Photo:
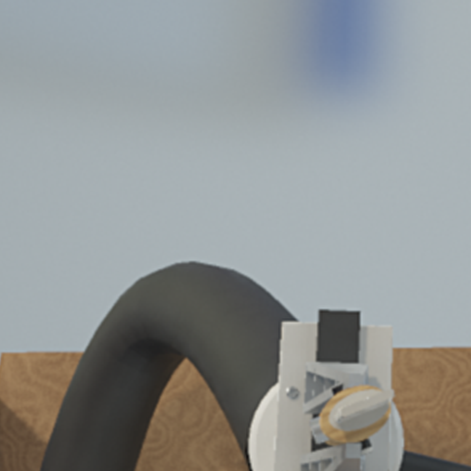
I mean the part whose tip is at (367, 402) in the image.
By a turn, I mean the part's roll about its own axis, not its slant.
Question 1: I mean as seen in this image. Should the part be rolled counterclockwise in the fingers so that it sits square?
No
